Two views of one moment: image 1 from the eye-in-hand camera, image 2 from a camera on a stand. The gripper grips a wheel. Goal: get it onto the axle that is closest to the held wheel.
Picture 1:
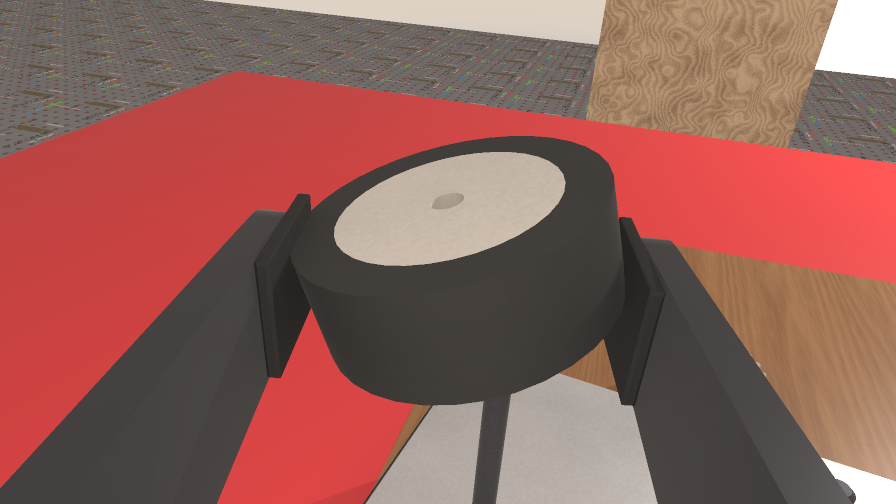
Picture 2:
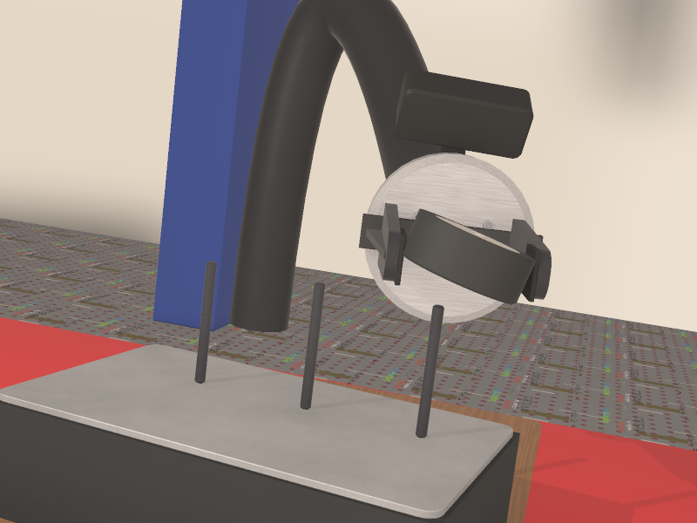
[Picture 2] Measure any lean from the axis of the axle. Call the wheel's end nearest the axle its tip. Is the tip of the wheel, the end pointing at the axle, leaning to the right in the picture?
No
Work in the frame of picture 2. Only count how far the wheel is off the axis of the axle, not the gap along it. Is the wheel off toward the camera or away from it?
toward
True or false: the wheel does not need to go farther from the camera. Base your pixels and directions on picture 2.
False
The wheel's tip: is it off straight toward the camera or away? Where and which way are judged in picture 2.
Toward, by 3°.
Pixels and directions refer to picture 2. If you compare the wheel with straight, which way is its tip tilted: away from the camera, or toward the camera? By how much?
Toward the camera, 3 degrees
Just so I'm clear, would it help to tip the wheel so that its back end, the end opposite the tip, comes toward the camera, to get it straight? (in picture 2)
Yes
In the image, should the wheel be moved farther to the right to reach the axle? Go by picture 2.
No
